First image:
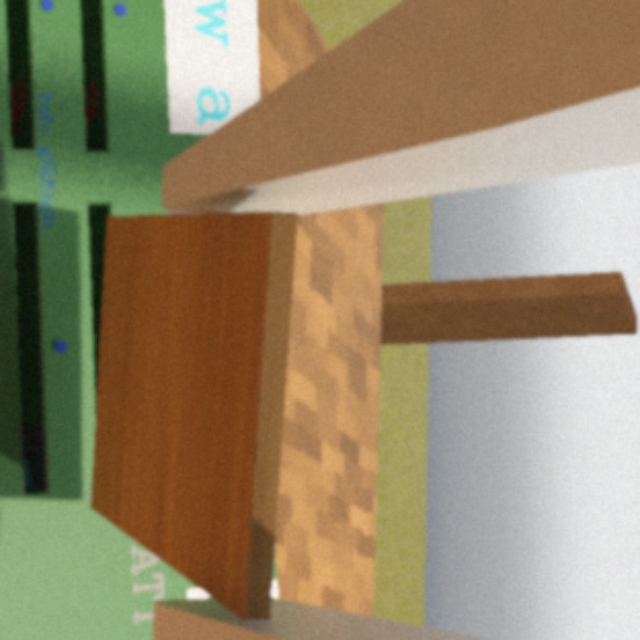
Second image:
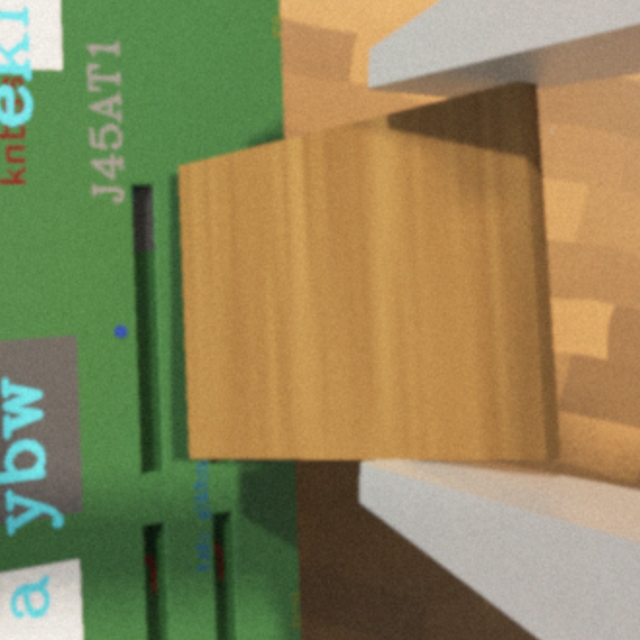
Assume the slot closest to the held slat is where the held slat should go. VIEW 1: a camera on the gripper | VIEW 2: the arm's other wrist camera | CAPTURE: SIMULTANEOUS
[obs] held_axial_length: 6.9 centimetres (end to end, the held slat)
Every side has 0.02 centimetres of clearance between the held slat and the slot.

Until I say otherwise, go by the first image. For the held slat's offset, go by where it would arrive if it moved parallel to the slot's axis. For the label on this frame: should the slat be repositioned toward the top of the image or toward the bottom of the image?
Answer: Top
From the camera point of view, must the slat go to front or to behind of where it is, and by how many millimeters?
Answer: To behind, 3.3 mm
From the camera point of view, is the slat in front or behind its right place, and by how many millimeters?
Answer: In front, 3.3 mm
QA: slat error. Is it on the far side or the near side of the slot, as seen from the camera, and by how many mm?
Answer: Near side, 3.3 mm
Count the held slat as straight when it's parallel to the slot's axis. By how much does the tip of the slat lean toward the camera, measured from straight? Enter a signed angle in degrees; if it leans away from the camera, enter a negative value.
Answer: -8.8°
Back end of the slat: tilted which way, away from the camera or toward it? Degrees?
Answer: Toward the camera, 8.8°
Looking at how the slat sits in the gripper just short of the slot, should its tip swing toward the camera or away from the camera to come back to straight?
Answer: Its tip should swing 8.8° toward the camera.
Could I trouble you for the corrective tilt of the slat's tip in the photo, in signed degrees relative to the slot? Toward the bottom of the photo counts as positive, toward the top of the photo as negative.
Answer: +5.6°
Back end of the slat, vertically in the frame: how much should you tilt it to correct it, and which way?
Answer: 5.6°, up
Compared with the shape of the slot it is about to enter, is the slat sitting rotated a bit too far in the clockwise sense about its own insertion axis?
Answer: Yes
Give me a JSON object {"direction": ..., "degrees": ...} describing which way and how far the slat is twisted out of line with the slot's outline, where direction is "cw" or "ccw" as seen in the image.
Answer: {"direction": "cw", "degrees": 3.7}
